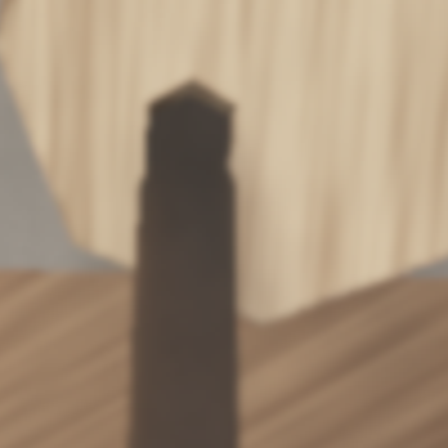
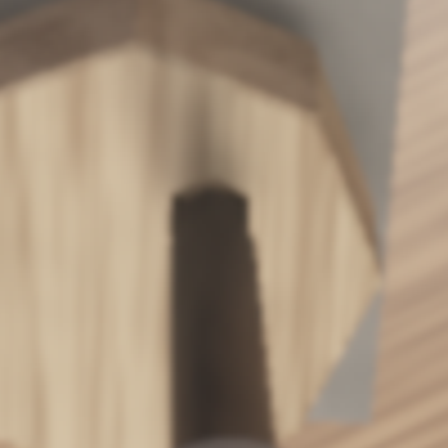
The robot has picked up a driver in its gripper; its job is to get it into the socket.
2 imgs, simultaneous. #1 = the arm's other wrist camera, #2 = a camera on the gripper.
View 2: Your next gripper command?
Swing the driver's tail end 11° farther from the camera, pivoting on its tip. Roll it 3° clockwise, as seen from its tail end. Then push it straight in.
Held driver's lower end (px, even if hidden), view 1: (188, 136)
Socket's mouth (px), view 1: (189, 129)
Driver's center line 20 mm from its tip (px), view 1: (185, 255)
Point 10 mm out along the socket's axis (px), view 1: (191, 166)
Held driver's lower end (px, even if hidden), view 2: (210, 225)
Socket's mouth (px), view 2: (209, 217)
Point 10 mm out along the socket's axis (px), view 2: (208, 264)
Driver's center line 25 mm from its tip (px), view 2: (214, 303)
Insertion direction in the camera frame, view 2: [0.07, -0.60, 0.80]
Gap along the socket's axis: 2 mm
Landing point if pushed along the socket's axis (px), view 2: (210, 217)
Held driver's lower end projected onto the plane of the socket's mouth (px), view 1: (188, 129)
